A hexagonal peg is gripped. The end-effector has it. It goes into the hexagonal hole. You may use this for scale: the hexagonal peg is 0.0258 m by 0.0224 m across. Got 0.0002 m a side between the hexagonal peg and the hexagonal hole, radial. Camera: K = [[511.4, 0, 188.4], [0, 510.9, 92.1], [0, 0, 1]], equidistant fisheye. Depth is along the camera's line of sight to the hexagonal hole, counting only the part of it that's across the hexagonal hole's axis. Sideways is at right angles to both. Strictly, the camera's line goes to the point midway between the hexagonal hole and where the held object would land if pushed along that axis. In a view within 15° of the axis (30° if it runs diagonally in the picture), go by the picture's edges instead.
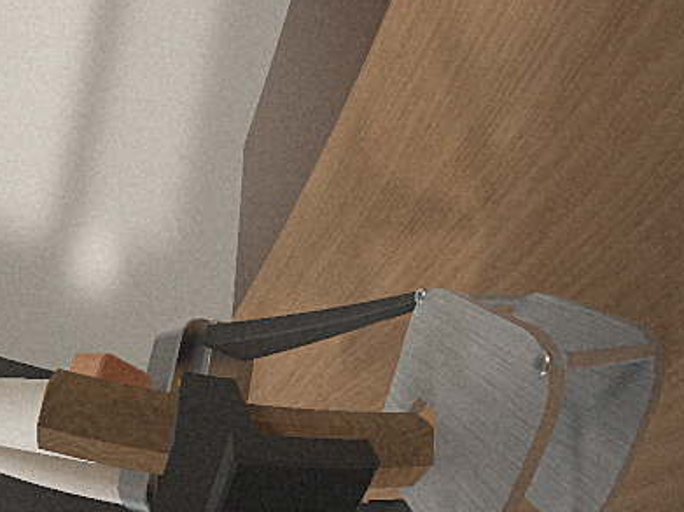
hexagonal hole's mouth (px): (417,434)
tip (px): (416,449)
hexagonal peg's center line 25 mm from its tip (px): (346,449)
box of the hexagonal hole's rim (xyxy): [400, 398, 437, 469]
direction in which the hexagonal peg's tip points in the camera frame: [0.98, 0.20, 0.00]
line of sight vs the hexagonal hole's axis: 59°
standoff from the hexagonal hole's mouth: 0 mm
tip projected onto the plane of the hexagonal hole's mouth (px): (416,448)
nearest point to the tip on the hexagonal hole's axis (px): (416,434)
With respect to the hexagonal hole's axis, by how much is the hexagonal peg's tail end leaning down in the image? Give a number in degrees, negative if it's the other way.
-1
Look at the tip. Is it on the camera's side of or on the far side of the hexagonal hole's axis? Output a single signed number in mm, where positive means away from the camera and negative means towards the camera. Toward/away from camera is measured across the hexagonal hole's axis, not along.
0
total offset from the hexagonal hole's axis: 5 mm
